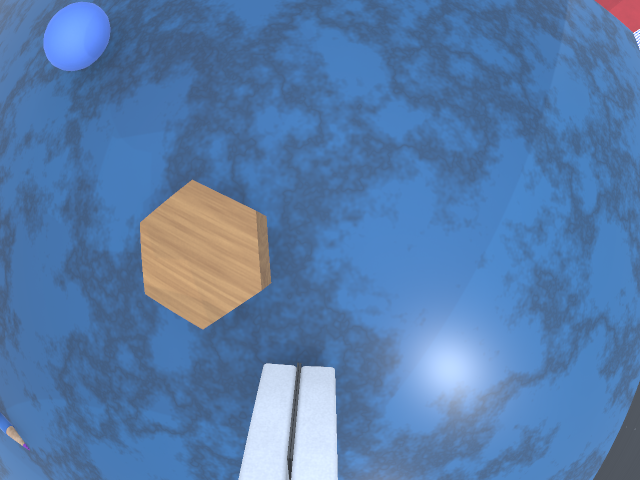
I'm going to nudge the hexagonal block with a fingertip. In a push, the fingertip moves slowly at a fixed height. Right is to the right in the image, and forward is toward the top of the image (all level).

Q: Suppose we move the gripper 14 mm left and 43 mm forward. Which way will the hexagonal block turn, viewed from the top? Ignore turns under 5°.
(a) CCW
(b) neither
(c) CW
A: a
